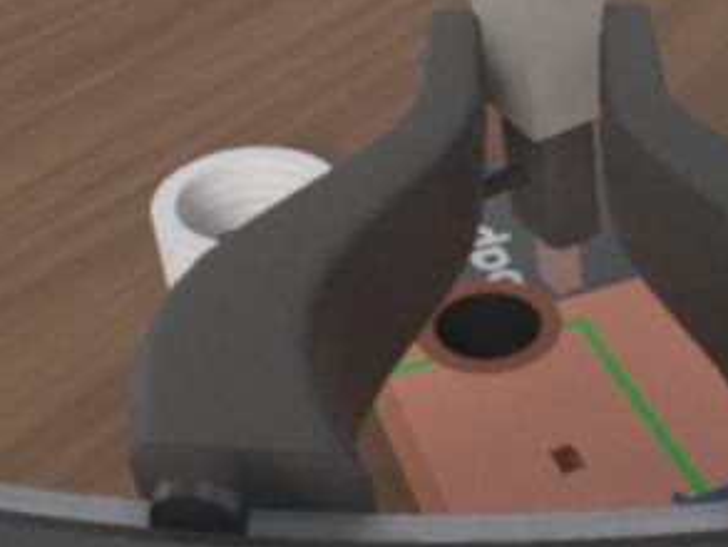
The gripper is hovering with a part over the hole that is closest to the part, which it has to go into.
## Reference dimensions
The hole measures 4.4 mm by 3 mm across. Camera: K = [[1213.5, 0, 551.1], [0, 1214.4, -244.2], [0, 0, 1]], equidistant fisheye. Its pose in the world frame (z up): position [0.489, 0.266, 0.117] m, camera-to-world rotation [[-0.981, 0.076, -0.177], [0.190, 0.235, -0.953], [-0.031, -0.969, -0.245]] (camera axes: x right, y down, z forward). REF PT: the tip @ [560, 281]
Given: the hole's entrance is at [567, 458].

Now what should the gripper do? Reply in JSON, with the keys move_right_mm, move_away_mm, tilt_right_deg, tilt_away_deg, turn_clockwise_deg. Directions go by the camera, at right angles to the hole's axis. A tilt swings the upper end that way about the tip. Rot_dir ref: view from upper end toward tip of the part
{"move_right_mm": 0.1, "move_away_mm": 0.5, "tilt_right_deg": 2, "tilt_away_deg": 1, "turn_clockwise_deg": 10}
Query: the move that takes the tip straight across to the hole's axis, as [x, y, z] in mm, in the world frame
[-0.1, -0.4, 0.0]
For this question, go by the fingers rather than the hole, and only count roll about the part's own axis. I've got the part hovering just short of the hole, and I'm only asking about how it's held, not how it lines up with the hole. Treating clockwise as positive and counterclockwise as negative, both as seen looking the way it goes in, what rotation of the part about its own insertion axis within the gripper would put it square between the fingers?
30.5°
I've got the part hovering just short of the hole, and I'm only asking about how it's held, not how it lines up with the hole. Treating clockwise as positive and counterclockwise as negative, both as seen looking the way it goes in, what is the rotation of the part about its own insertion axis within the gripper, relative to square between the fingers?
-30.5°
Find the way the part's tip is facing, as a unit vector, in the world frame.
[-0.04, -0.01, -1.00]
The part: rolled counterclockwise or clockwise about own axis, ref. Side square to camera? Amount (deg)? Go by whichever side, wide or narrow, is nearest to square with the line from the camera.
counterclockwise, 29.0 deg
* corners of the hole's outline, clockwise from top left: [548, 450], [571, 443], [586, 466], [562, 474]
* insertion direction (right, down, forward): [0.03, 0.97, 0.24]
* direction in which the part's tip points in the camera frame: [0.07, 0.96, 0.26]
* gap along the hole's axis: 28.5 mm
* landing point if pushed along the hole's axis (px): [566, 461]
